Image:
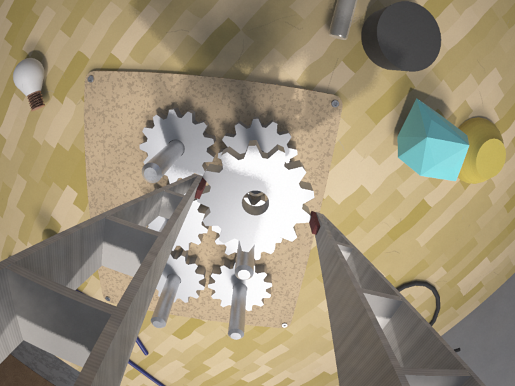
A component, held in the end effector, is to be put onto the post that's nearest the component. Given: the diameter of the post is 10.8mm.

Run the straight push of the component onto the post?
Yes. It's lined up and straight, so push it straight on.
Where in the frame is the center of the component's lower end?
[256, 194]
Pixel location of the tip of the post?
[256, 187]
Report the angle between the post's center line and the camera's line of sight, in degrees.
22
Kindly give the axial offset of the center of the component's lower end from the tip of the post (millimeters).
8.7
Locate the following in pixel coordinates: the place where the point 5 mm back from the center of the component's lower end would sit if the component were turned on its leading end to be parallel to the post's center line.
[255, 198]
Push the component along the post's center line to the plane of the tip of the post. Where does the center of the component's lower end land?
[256, 187]
